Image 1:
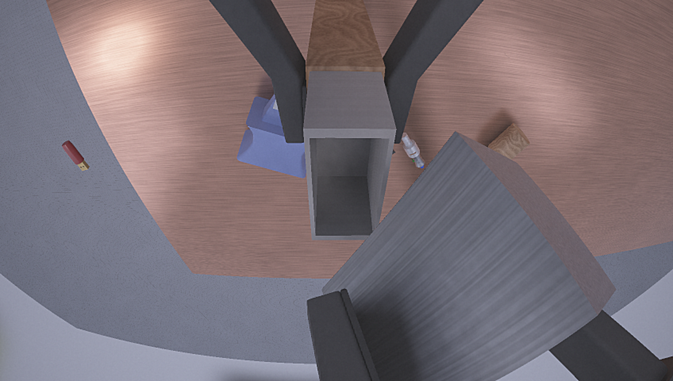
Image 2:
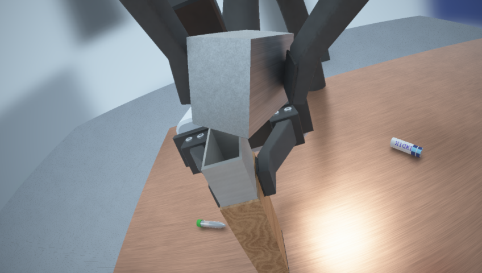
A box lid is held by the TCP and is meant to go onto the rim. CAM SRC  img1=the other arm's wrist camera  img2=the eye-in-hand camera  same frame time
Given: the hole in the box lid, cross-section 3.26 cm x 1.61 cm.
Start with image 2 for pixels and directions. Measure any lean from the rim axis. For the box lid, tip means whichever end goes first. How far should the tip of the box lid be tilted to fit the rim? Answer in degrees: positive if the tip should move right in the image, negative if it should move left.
+18.4°
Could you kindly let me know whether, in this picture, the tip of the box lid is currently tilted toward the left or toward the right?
The tip is tilted toward the left.
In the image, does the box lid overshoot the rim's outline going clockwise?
Yes.
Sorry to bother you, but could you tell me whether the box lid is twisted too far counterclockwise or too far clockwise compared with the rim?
Clockwise
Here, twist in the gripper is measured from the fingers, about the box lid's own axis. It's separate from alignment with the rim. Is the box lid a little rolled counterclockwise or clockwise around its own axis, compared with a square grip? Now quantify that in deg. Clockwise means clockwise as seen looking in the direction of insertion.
Clockwise, 30.3°
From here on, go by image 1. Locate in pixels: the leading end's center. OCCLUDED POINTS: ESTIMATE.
[419, 228]
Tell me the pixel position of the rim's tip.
[346, 194]
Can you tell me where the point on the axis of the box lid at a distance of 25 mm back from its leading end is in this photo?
[493, 358]
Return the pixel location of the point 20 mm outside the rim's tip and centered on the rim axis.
[350, 295]
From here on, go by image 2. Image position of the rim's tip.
[222, 140]
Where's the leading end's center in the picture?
[246, 110]
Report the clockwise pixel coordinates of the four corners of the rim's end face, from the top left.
[209, 126], [239, 117], [242, 159], [201, 170]
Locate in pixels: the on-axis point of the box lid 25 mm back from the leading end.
[247, 40]
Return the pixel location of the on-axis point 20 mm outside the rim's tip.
[203, 93]
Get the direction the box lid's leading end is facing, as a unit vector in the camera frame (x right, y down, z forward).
[0.00, 0.88, 0.48]
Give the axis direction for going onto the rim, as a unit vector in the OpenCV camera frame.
[0.32, 0.82, 0.47]
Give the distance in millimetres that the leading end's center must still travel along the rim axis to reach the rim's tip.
8 mm
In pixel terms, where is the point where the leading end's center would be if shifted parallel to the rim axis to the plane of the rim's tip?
[253, 130]
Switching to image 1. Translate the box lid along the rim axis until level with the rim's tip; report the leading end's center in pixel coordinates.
[411, 191]
